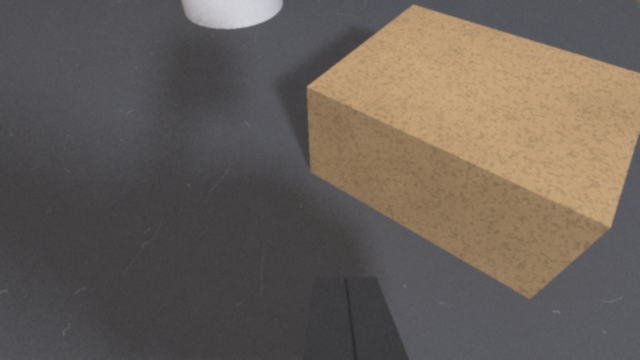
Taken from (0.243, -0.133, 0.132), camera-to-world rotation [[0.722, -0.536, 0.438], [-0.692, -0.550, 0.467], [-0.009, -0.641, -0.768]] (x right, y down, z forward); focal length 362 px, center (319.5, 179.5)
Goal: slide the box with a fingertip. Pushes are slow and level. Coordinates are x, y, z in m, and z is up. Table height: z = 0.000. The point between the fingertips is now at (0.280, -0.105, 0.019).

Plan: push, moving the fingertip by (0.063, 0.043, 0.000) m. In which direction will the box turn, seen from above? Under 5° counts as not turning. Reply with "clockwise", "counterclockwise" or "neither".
clockwise

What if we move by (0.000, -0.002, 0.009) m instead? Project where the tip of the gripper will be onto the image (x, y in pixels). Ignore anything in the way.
(350, 289)
